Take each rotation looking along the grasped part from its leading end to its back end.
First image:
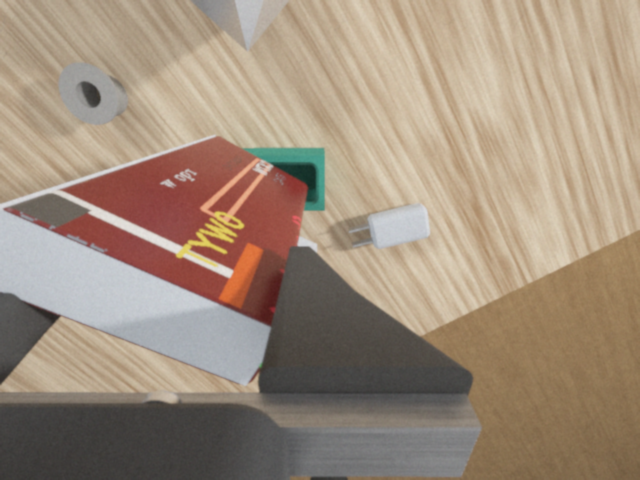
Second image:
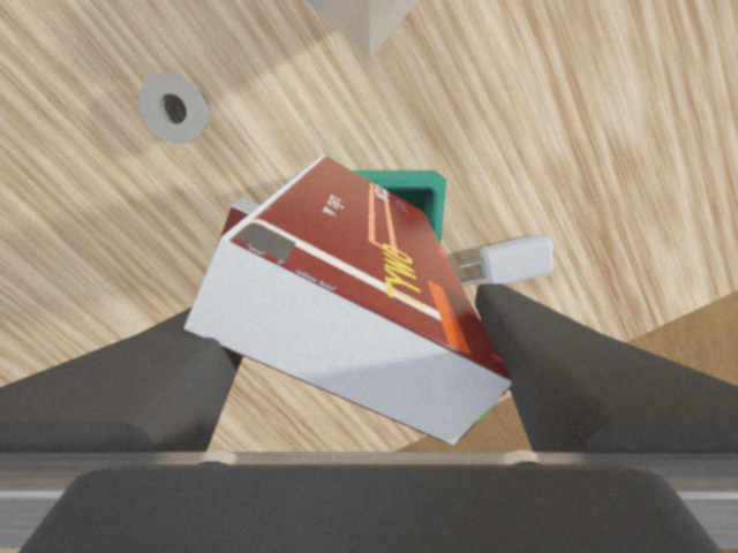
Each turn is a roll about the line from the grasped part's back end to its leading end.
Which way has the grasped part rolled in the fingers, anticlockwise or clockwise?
anticlockwise
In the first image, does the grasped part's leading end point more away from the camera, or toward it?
away
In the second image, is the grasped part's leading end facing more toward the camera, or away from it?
away
